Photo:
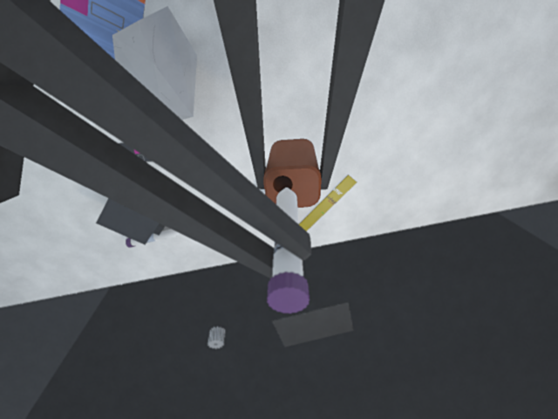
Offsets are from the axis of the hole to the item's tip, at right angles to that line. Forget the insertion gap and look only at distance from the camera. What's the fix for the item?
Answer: Move it toward the camera.

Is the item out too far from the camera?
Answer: Yes

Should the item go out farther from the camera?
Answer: No

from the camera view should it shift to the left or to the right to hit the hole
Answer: to the left

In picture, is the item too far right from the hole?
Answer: Yes

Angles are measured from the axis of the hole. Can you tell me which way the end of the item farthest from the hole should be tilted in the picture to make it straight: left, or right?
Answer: Left

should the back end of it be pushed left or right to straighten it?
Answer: left

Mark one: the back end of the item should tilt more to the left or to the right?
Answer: left
